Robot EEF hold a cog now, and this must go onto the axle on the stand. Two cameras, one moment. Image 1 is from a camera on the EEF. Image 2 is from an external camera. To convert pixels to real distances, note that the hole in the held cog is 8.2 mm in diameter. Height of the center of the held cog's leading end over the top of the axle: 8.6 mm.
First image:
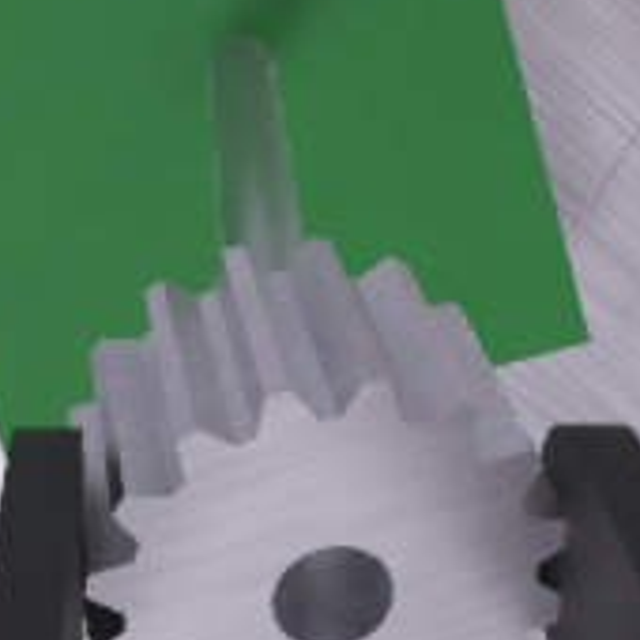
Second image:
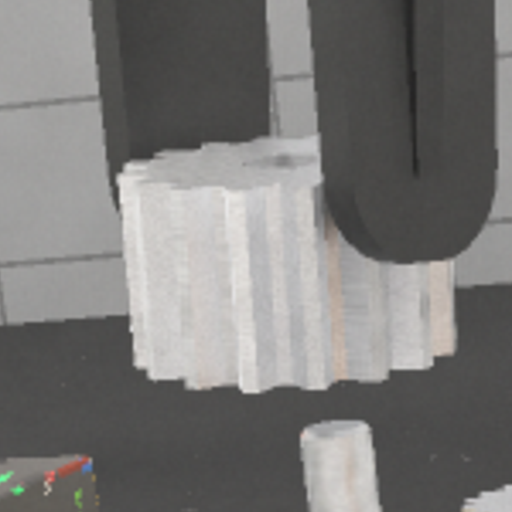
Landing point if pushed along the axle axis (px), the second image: [307, 433]
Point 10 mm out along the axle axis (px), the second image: [322, 331]
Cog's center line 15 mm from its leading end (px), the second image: [286, 206]
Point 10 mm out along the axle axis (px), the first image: [283, 401]
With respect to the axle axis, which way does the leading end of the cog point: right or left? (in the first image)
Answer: Left
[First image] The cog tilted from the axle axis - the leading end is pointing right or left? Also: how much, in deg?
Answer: Left, 6 degrees
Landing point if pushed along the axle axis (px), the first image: [274, 372]
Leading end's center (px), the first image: [282, 432]
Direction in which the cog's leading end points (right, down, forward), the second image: [0.05, 0.94, 0.33]
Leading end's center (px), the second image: [297, 351]
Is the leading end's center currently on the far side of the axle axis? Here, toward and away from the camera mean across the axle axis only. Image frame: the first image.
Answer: Yes
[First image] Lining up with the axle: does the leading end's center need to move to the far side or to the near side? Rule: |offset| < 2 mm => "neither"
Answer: Near side
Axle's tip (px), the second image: [334, 426]
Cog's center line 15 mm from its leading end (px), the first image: [319, 555]
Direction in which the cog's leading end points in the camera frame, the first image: [-0.11, -0.34, 0.93]
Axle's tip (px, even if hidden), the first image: [274, 333]
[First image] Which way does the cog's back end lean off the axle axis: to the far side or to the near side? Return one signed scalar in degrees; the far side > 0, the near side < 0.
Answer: 1
